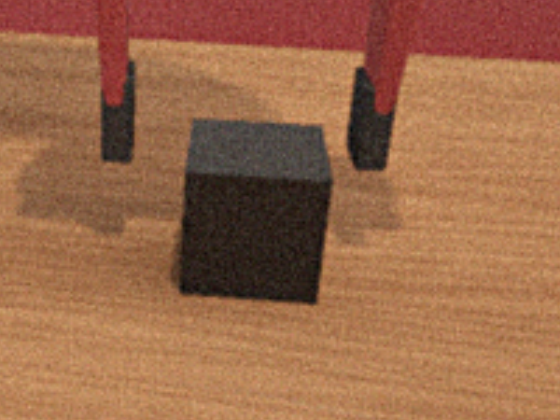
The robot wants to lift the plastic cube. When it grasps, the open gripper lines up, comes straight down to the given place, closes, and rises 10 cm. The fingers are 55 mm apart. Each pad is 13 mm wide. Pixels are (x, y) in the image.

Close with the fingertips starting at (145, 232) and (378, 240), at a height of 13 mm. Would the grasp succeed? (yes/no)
yes
